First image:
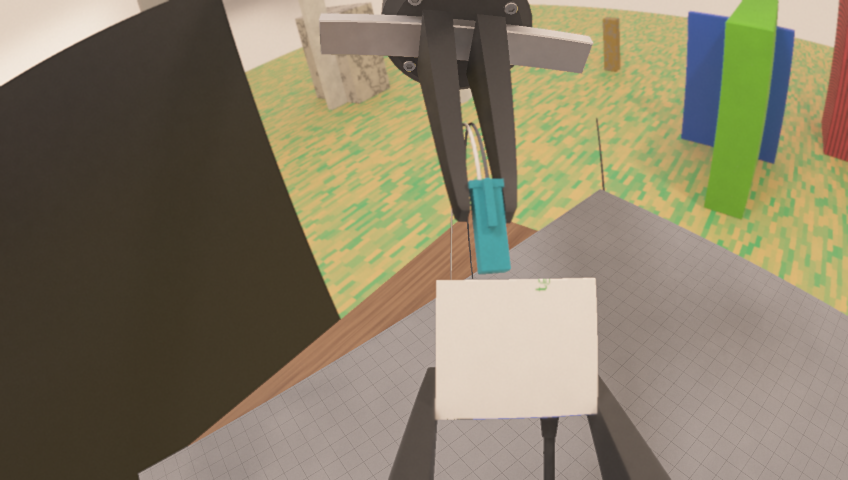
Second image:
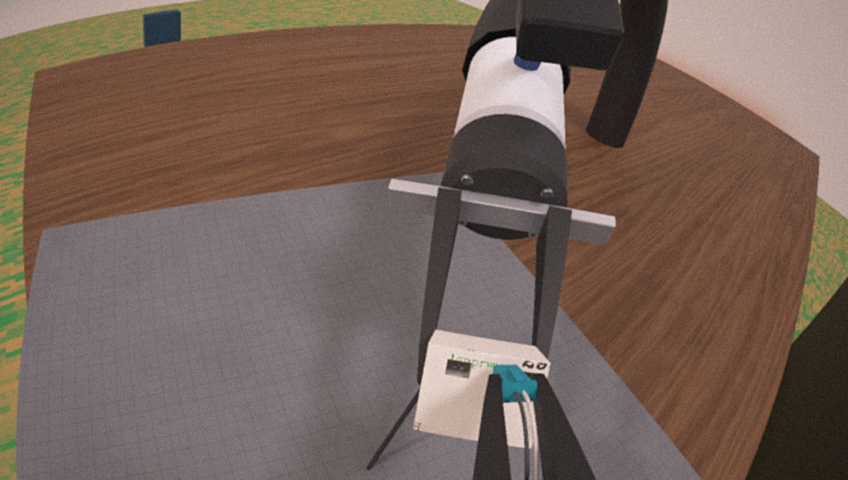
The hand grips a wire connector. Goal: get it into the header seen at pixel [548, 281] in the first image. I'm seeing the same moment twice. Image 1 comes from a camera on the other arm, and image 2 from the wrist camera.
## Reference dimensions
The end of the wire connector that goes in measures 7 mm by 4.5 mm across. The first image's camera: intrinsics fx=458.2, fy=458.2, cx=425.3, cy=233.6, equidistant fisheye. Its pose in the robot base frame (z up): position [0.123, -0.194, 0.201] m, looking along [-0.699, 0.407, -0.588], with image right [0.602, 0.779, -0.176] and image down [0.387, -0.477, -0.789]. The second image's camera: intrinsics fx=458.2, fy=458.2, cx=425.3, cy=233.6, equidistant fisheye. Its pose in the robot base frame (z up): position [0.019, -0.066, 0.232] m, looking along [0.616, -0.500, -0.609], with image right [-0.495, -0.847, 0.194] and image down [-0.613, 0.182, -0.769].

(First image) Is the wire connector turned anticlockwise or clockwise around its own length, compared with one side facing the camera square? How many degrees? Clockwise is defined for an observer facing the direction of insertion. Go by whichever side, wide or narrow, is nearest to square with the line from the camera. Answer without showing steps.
Anticlockwise, 15°
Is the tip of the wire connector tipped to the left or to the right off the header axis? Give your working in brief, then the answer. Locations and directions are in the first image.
Tip at (494, 272)
20 mm back along its center line: (485, 191)
If it were straight, that would be at (492, 190)
The difference has a component of 7.1 px to the left
At about 4.08 px/mm, that's 7.1 / 4.08 = 1.7 mm
Its rear end leans asin(1.7 / 20) = 5° that way, so its tip points to the right
Answer: Right
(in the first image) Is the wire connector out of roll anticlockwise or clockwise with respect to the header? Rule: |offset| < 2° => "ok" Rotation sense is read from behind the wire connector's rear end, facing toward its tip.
Anticlockwise
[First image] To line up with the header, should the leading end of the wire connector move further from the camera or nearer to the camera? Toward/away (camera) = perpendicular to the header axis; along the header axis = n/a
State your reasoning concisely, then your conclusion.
The first image: tip at (494, 272), header at (548, 281)
The second image: tip at (504, 371), header at (458, 368)
Let g be the gap along the axis, d the offset away from the first image's camera, and s the offset to the right in the first image
s ≈ -12.9 mm
In the first image it looks 2.6 mm out along the axis: 0.99 g - 0.1 d - 0.01 s = 2.6
In the second image it looks 0.0 mm out along the axis: 0.21 g + 0.95 d - 0.23 s = 0.0
Solving: g = 2.1 mm, d = -3.6 mm
Answer: Further
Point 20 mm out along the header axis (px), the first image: (545, 201)
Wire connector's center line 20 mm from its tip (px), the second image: (517, 390)
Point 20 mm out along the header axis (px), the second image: (457, 385)
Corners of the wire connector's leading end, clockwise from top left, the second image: (492, 364), (516, 363), (516, 378), (492, 379)
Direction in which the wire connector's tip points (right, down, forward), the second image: [0.00, 0.06, 1.00]
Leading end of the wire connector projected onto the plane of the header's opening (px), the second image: (503, 370)
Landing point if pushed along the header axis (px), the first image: (494, 281)
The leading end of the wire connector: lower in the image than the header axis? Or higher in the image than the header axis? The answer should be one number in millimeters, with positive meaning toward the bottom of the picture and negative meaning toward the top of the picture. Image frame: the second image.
0.5
